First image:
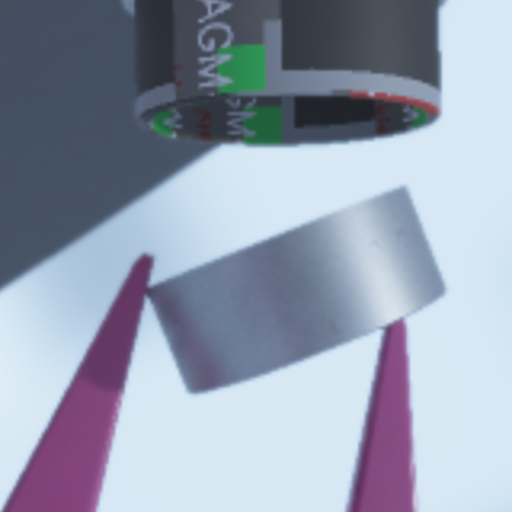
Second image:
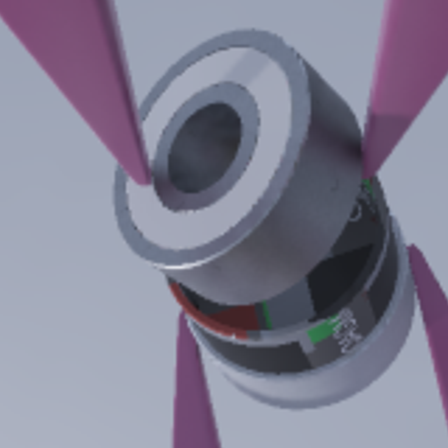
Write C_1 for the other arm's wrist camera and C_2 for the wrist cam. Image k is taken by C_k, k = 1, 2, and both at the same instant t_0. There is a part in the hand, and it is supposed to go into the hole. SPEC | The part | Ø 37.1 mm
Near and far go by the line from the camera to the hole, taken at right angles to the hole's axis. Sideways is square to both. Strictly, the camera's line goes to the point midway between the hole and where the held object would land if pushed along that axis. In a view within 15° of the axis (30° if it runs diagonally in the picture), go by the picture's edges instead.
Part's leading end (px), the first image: [275, 237]
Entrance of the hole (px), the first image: [289, 123]
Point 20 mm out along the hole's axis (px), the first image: [292, 271]
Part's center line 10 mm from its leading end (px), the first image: [303, 307]
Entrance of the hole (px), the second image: [270, 230]
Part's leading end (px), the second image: [262, 193]
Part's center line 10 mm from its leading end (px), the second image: [224, 164]
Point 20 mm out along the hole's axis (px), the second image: [239, 165]
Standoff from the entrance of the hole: 15.5 mm
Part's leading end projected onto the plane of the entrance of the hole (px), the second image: [284, 242]
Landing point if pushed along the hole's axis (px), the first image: [273, 119]

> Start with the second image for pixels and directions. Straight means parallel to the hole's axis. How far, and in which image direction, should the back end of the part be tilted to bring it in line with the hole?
19.2° to the right

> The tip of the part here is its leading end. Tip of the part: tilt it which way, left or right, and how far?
19.2° to the left

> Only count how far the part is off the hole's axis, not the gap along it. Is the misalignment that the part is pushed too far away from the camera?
No

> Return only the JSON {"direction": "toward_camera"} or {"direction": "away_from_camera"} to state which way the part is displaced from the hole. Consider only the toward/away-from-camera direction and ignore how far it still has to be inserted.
{"direction": "toward_camera"}

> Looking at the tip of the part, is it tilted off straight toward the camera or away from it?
Toward
